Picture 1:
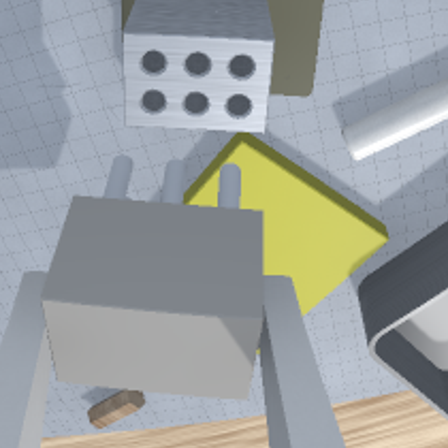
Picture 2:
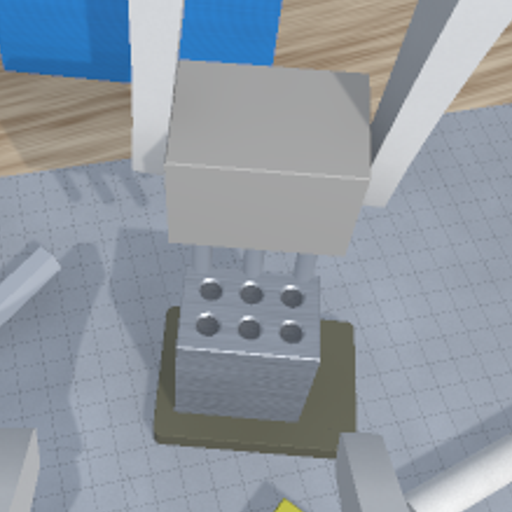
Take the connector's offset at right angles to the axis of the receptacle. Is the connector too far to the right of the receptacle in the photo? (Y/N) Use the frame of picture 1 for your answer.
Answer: N
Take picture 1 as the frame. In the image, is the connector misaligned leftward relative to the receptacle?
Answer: Yes
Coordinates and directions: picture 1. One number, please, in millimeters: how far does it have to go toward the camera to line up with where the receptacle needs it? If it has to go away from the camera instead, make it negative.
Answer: +7 mm
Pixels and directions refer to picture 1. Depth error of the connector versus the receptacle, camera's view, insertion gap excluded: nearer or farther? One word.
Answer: farther
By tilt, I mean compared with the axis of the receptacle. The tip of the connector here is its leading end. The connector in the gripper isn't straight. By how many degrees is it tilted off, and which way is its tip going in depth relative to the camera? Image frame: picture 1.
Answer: 5°, tip toward the camera
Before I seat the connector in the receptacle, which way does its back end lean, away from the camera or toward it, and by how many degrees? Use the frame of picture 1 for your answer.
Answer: Away from the camera, by 5 degrees.
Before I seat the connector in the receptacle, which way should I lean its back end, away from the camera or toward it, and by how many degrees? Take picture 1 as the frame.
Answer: Toward the camera, by 5 degrees.
